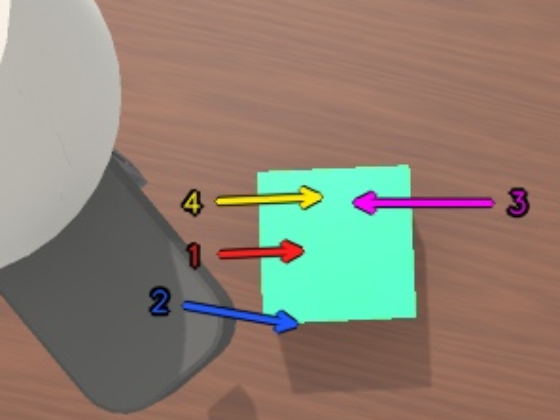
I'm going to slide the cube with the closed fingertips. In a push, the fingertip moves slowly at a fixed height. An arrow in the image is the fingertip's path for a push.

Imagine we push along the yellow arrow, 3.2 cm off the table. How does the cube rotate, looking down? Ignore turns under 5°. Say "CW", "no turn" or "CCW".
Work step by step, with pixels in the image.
The push goes from [218, 201] to [318, 197].
In the image, it goes mostly right.
The center of mass is at [337, 248].
The push's line passes above the center of mass.
Pushing right, above the center of mass, turns it clockwise.
Answer: CW
